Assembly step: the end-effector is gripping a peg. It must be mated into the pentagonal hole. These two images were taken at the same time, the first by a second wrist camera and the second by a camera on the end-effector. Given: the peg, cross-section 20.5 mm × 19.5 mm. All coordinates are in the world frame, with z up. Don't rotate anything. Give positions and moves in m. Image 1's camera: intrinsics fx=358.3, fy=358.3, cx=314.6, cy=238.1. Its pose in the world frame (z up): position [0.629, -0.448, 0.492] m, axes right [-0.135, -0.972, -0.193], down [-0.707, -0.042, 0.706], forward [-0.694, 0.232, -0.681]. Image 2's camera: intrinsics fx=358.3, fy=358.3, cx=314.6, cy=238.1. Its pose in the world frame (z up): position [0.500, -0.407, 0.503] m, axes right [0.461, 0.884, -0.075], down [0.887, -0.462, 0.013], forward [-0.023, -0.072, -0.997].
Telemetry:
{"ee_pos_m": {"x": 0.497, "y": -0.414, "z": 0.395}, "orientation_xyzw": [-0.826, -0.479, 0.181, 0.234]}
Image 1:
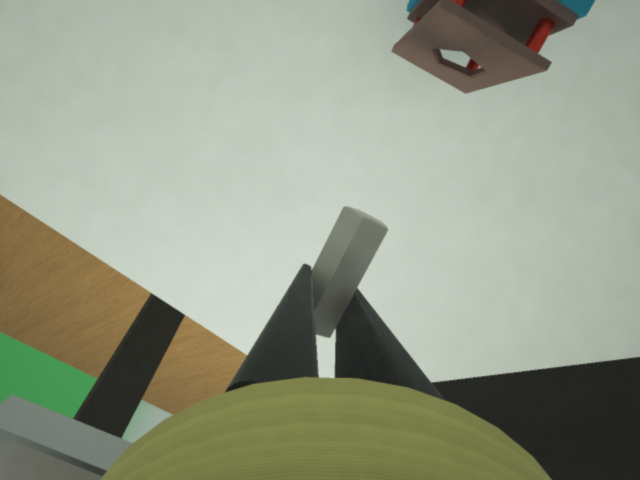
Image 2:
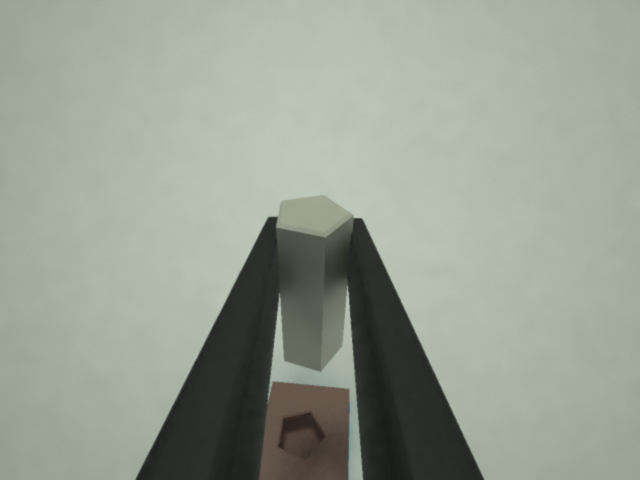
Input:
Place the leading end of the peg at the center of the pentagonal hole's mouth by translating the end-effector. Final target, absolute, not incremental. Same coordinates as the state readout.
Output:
{"x": 0.540, "y": -0.446, "z": 0.354}
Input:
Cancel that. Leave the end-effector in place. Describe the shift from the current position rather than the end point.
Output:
{"x": 0.000, "y": 0.000, "z": 0.000}
